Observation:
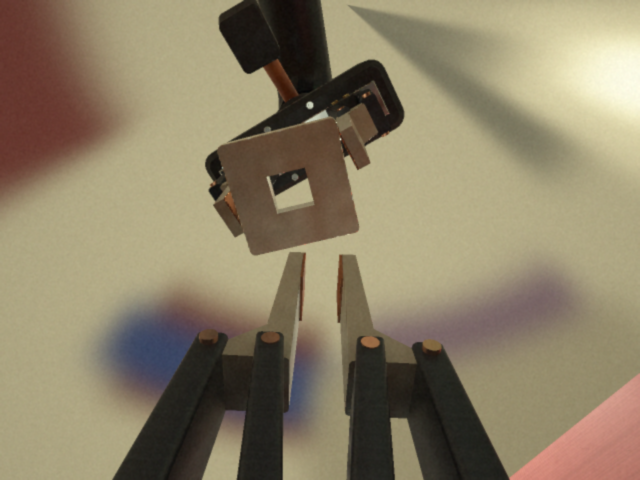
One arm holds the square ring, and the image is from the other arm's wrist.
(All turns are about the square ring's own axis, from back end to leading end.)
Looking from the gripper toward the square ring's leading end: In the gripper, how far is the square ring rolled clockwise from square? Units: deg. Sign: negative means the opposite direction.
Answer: -16

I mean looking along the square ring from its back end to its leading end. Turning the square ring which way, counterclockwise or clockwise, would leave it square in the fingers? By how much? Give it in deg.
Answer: clockwise, 16°

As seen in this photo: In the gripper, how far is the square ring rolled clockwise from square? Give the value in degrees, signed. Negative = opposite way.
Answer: 16
